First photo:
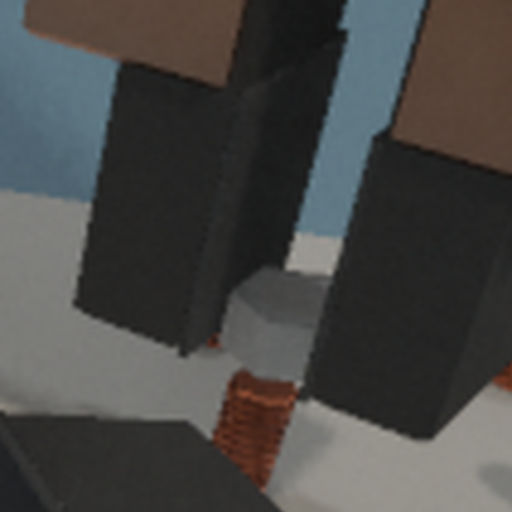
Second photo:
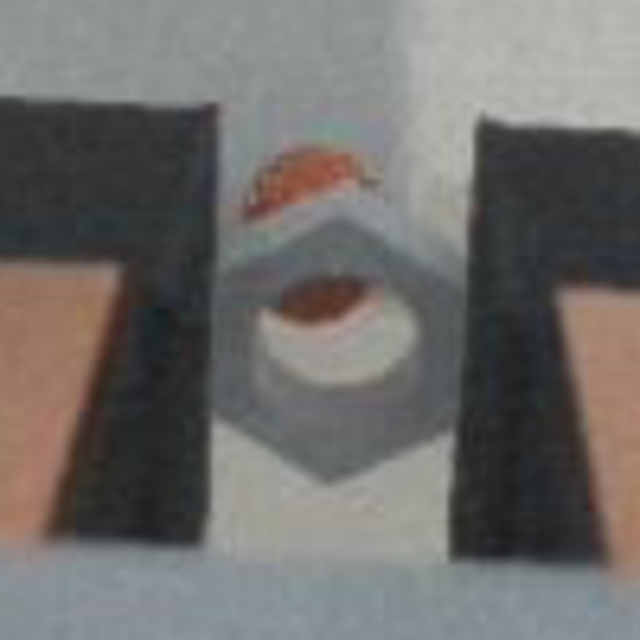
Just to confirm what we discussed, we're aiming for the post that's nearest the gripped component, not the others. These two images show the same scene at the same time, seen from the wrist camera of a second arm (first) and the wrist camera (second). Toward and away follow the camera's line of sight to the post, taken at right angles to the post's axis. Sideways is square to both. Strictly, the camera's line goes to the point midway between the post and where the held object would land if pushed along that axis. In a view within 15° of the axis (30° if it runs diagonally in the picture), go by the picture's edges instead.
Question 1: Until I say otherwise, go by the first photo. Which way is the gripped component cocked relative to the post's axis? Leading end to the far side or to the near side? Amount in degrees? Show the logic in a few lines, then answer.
Leading end at (285, 353)
10 mm back along its center line: (308, 272)
If it were straight, that would be at (313, 270)
The difference has a component of 2.4 px to the near side
At about 3.66 px/mm, that's 2.4 / 3.66 = 0.7 mm
Its rear end leans asin(0.7 / 10) = 4° that way, so its leading end points to the far side
Final answer: 4° to the far side

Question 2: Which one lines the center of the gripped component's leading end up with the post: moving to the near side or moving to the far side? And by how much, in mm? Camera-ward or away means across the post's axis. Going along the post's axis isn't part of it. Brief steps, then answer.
The first photo: leading end at (285, 353), post at (265, 382)
The second photo: leading end at (339, 309), post at (309, 259)
Let g be the gap along the axis, d the offset away from the first photo's camera, and s the offset to the right in the first photo
s ≈ 1.1 mm
In the first photo it looks 3.7 mm out along the axis: 0.9 g + 0.43 d = 3.7
In the second photo it looks 2.6 mm out along the axis: 0.24 g - 0.93 d - 0.28 s = 2.6
Solving: g = 5.0 mm, d = -1.8 mm
Final answer: 1.8 mm to the far side

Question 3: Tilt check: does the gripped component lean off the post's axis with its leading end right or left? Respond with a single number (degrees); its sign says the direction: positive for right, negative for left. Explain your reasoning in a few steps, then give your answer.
Leading end at (285, 353)
10 mm back along its center line: (308, 272)
If it were straight, that would be at (313, 270)
The difference has a component of 3.9 px left
At about 9.65 px/mm, that's 3.9 / 9.65 = 0.4 mm
Its rear end leans asin(0.4 / 10) = 2° that way, so its leading end points right
Final answer: 2
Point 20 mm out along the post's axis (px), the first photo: (318, 217)
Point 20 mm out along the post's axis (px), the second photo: (307, 361)
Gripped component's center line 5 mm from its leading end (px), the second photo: (337, 342)
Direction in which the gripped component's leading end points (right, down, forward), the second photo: [0.00, -0.41, 0.91]
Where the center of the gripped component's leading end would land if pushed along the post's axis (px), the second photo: (338, 286)
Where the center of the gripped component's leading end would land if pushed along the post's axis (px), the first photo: (273, 392)

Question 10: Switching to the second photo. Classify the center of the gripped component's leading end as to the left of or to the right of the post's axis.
Right

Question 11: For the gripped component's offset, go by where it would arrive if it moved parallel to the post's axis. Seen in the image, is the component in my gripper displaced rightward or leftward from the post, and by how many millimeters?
Rightward, 1.6 mm
